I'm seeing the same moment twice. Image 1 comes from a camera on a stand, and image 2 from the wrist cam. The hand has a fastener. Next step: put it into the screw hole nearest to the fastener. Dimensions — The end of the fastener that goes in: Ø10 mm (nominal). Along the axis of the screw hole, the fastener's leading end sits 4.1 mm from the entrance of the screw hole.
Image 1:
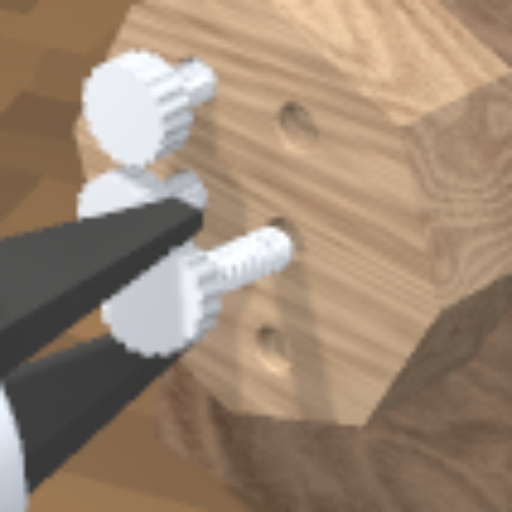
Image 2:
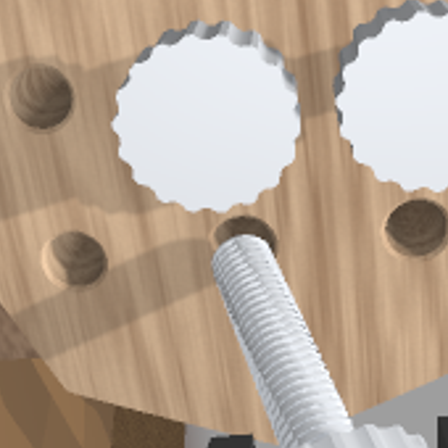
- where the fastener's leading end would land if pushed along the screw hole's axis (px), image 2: (241, 247)
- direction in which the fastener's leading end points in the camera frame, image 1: [0.60, -0.19, 0.78]
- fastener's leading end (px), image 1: (272, 249)
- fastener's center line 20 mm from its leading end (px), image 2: (275, 341)
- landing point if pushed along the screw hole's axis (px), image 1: (285, 242)
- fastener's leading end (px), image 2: (240, 258)
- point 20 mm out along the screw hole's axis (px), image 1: (223, 274)
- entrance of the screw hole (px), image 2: (242, 247)
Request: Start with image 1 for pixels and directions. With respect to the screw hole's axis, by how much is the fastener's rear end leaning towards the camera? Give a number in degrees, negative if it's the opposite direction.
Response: 20
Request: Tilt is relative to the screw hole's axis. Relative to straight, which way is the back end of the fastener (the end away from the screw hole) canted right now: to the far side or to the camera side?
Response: Camera side
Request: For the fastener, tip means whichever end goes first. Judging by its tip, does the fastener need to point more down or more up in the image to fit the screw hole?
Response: up
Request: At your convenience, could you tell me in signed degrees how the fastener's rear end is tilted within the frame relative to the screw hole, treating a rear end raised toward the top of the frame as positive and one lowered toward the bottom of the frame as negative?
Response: +3°
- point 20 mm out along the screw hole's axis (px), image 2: (235, 308)
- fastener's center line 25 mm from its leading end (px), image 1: (220, 270)
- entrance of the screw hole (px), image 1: (284, 242)
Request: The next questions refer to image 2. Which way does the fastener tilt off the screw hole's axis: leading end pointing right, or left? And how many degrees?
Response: 18° left
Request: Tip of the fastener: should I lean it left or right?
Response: Right.
